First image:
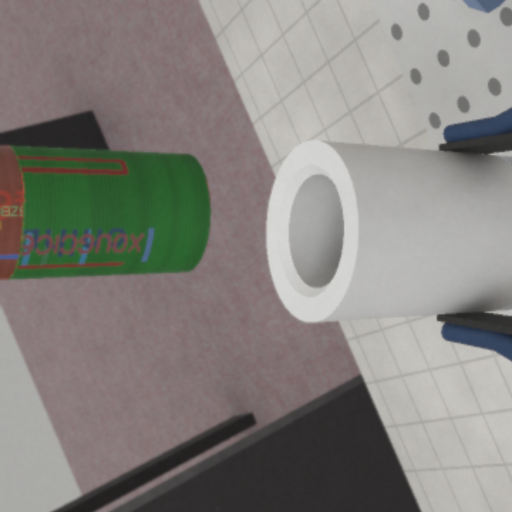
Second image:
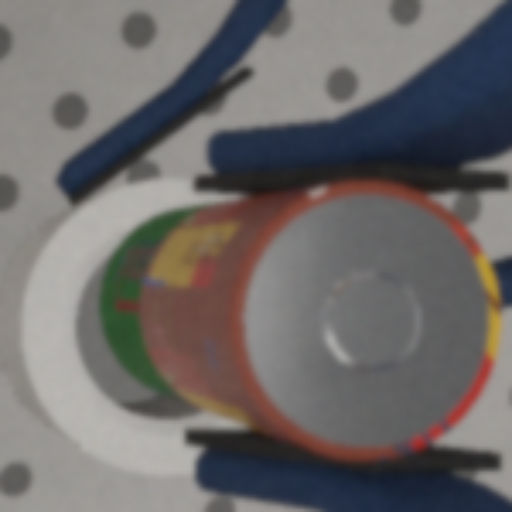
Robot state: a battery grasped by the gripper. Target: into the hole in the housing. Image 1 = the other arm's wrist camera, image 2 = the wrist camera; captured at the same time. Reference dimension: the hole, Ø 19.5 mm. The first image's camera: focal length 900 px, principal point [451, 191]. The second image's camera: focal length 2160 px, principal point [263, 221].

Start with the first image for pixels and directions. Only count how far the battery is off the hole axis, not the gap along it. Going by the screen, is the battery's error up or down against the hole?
The error is up on the screen.
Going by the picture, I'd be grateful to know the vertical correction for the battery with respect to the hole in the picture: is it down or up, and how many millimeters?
Down, 2.6 mm
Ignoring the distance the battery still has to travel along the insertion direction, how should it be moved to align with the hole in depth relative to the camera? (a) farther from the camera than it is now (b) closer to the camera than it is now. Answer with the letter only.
a
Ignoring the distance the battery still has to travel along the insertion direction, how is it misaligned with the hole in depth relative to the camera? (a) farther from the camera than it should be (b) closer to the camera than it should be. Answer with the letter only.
b
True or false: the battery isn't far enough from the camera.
True
